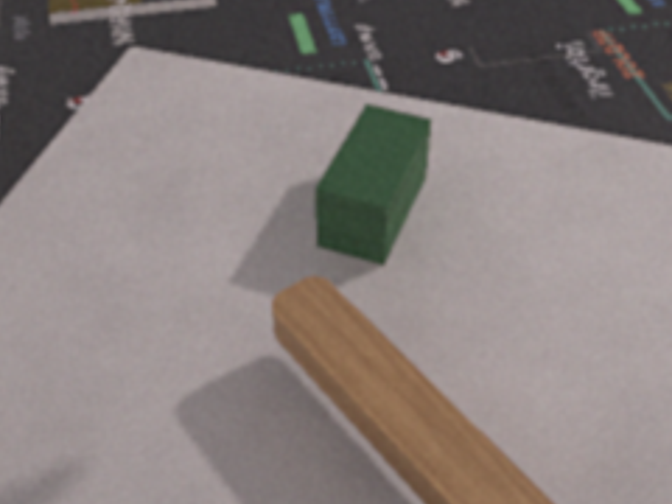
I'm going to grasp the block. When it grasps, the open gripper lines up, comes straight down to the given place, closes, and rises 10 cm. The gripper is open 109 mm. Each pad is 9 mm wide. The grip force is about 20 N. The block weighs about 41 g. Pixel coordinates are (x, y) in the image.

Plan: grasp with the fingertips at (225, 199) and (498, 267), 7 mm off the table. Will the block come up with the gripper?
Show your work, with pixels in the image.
Way in: clear.
The fingers overlap it by 24 mm from their tips.
Width at the pads: 27 mm
Once gripped, the pads press on it head-on.
Weight: about 41 g
Center of mass: (374, 182), 20 mm horizontally from the middle of where it's gripped
The pads can hold that.
Answer: Yes
